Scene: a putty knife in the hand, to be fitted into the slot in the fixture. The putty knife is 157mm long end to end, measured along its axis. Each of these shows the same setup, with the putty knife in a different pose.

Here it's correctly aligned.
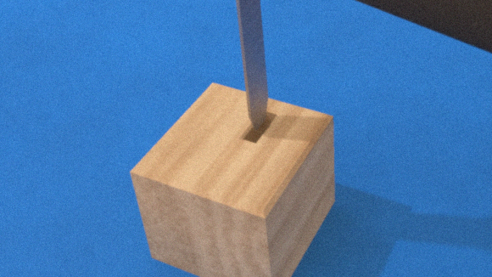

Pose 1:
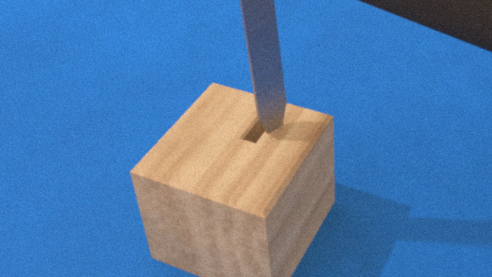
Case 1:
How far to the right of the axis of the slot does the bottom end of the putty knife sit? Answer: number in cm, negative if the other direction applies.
0.47
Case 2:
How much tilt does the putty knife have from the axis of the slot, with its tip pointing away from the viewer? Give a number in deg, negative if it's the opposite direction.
-2

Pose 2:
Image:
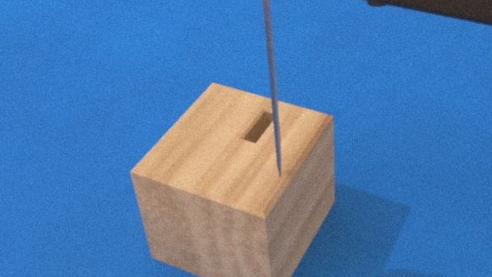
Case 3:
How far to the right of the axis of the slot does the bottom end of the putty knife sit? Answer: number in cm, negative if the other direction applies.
0.51
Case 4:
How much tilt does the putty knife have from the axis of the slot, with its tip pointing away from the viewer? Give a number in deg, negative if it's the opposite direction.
1

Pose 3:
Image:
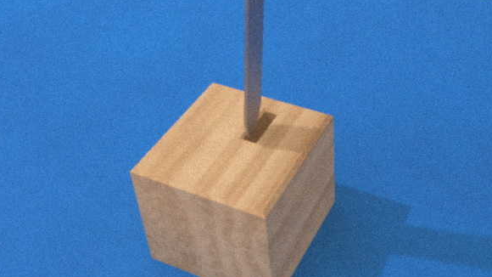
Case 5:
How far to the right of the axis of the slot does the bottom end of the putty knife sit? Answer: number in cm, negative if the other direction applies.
-0.28
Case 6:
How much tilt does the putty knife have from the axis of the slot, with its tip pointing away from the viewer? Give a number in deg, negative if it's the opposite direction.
4

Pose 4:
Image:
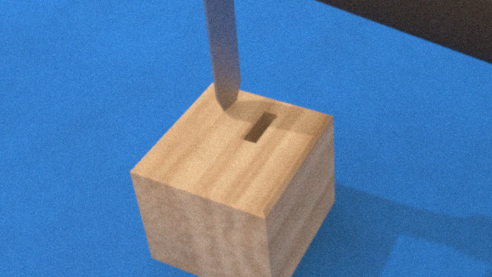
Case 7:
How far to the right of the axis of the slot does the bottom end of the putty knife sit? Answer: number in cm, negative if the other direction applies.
-0.94
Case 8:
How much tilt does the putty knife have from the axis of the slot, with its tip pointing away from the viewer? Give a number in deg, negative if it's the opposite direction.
8

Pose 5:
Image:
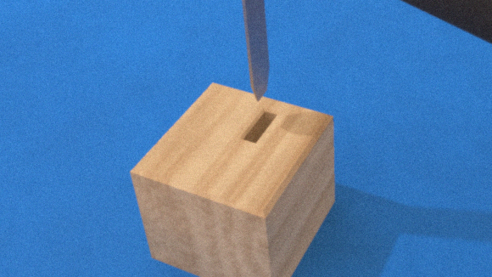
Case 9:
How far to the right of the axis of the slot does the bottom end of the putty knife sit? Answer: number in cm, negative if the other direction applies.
0.15
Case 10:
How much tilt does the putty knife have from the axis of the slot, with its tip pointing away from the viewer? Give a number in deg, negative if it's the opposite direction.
0

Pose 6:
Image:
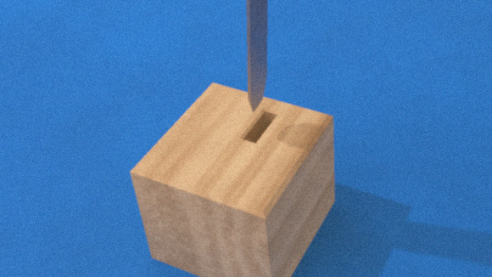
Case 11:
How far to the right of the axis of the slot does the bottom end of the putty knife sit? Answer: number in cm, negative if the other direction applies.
-0.03
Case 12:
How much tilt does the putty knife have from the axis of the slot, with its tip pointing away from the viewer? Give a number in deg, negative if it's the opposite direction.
5

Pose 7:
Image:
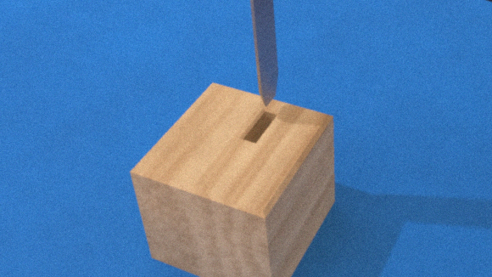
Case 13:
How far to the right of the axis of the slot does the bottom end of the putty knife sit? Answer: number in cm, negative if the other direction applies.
0.41
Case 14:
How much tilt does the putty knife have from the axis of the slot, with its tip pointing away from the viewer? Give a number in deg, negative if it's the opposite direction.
0
